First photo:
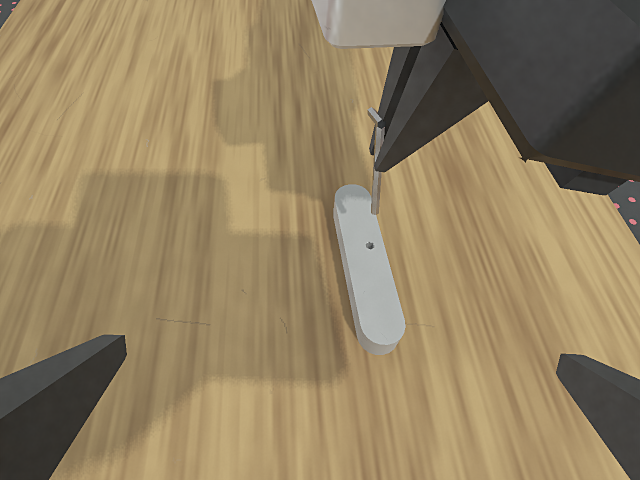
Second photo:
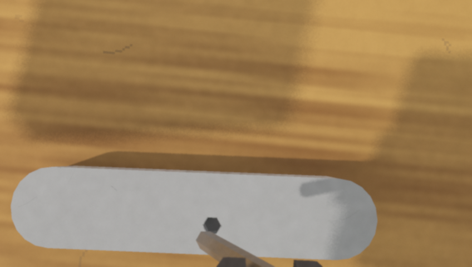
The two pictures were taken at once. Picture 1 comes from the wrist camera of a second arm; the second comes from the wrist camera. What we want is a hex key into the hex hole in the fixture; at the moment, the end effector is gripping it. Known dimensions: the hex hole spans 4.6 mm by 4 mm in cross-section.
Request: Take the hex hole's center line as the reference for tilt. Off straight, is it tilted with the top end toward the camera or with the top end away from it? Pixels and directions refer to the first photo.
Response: Top away
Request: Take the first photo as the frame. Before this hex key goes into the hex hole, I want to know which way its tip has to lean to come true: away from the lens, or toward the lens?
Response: Away from the lens
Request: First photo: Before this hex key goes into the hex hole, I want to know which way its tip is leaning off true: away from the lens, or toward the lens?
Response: Toward the lens
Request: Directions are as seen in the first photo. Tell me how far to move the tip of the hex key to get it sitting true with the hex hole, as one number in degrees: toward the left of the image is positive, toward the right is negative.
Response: 8°
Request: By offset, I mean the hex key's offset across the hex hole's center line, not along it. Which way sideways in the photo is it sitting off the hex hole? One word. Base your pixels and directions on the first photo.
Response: left
